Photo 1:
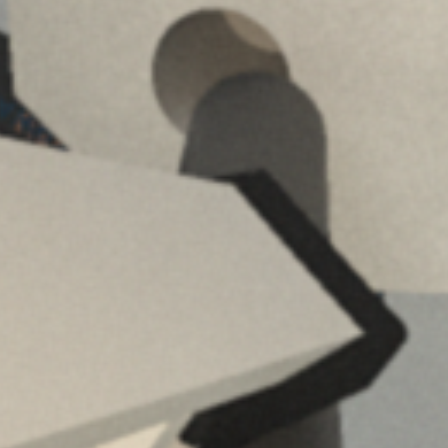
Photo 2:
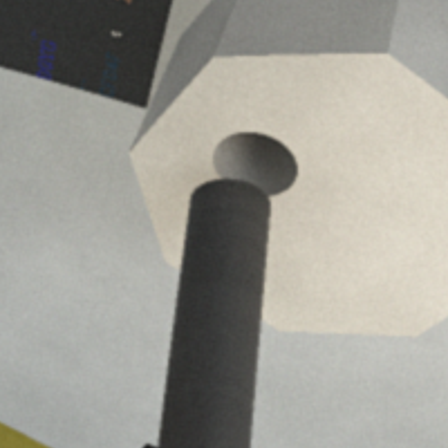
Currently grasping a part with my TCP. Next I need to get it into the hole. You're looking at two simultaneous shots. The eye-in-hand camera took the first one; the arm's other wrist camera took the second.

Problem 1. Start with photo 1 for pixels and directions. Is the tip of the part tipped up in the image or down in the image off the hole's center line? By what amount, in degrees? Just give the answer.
Down, 4 deg
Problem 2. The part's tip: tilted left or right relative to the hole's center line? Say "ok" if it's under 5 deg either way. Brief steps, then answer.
Tip at [257, 141]
10 mm back along its center line: [253, 176]
If it were straight, that would be at [235, 185]
The difference has a component of 19.5 px right
At about 10.5 px/mm, that's 19.5 / 10.5 = 1.9 mm
Its tail end leans asin(1.9 / 10) = 11° that way, so its tip points left
=> Left
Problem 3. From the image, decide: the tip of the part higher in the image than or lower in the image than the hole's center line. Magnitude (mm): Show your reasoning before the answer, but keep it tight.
Tip at [257, 141], hole at [220, 80]
Gap along the axis ≈ 4.7 mm
Pushed straight in, it lands at [266, 122]
Its miss has a component of 47.1 px down in the image
Scale that way ≈ 10.02 px/mm
Offset = 47.1 / 10.02 = 4.7 mm
=> Lower, 4.7 mm
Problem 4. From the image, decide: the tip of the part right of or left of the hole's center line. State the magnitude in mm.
Right, 3.9 mm
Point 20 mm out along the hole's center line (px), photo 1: [169, 164]
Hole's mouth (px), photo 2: [255, 165]
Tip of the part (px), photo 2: [230, 203]
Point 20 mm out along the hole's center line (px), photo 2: [229, 249]
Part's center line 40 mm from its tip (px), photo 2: [207, 419]
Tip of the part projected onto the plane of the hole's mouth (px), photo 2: [236, 185]
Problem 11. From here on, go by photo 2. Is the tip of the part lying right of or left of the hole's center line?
Left
